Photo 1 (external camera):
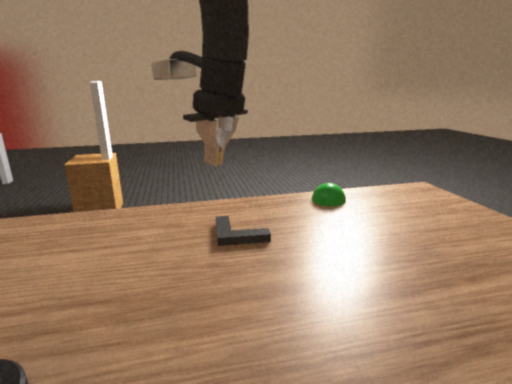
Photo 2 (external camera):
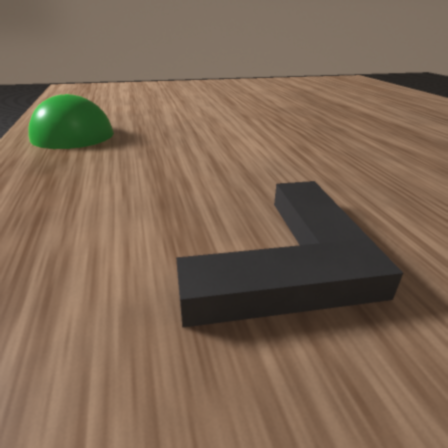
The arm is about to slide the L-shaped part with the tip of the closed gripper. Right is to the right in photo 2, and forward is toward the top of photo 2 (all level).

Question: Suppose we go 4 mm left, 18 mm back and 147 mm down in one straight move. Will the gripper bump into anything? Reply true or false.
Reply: true
